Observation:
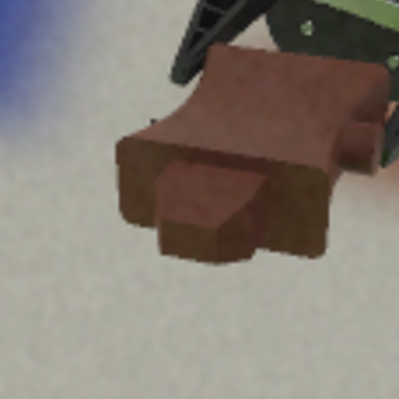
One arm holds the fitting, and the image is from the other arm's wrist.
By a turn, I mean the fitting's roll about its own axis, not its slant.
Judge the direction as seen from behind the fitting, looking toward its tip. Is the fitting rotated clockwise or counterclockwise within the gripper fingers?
Clockwise
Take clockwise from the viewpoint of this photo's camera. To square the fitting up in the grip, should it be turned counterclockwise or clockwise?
Clockwise
